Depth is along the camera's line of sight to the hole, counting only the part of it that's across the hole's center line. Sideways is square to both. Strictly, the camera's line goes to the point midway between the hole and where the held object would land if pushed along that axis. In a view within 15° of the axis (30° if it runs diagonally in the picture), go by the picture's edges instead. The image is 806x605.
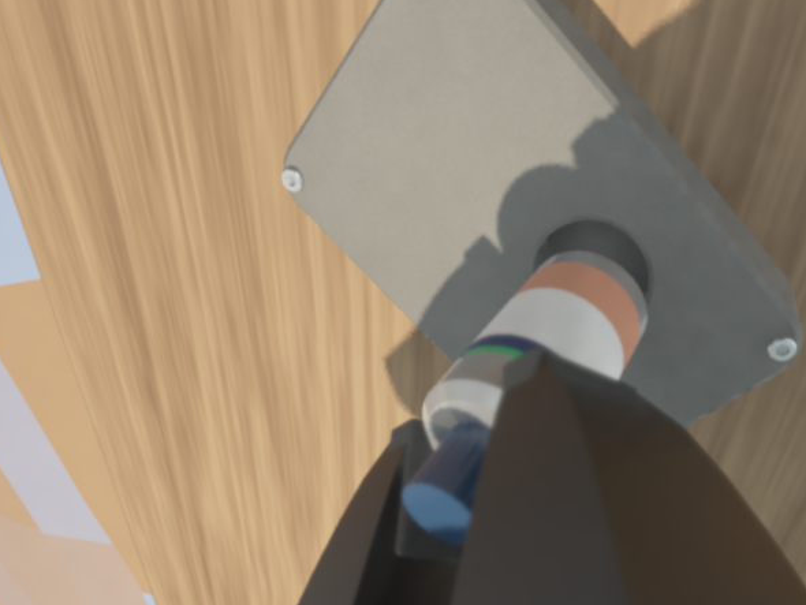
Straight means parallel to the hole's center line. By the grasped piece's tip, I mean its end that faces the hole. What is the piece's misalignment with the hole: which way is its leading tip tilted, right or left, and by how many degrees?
Right, 4 degrees
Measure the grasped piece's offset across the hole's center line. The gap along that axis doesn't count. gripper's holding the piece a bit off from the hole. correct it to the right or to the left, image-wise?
to the left
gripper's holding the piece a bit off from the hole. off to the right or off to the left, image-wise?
to the right
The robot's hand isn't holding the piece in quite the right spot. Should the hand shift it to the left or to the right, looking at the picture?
It should shift it to the left.
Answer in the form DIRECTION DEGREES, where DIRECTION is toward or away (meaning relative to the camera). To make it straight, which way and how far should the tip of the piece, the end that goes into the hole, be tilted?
away 13
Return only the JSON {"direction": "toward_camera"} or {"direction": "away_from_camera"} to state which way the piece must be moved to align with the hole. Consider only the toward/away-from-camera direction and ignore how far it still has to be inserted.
{"direction": "away_from_camera"}
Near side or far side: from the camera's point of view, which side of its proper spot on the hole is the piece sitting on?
Near side
